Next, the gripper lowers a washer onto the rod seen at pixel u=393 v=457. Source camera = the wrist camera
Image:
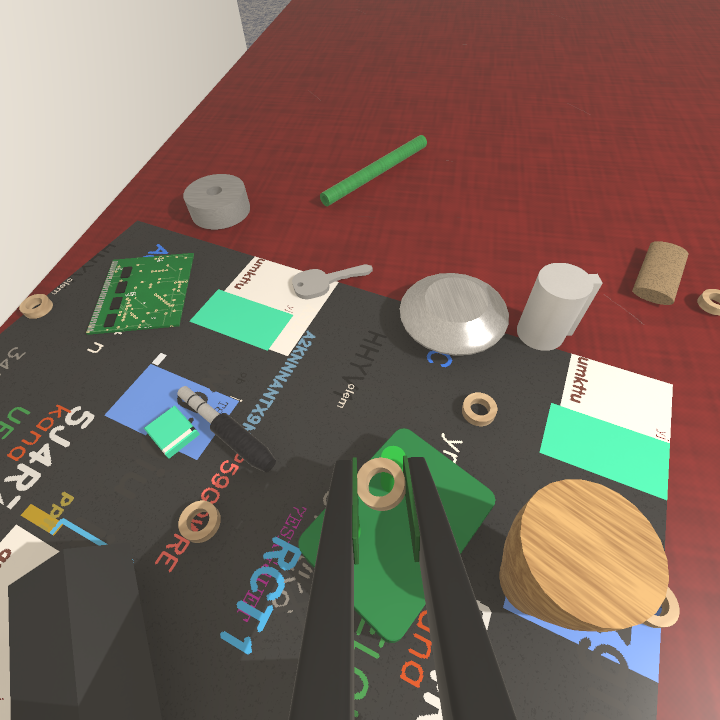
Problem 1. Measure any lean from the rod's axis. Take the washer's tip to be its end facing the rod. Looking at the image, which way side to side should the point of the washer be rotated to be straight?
Left

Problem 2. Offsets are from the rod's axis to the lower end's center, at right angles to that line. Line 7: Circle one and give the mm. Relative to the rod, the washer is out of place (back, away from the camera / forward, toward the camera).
Forward, toward the camera, 13 mm

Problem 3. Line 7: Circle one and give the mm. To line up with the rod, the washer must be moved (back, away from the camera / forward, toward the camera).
Back, away from the camera, 13 mm

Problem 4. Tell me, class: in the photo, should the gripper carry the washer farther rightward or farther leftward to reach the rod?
It should carry it farther rightward.

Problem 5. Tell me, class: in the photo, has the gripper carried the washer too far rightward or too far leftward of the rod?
It has carried it too far leftward.

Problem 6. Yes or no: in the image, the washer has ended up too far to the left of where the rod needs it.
Yes
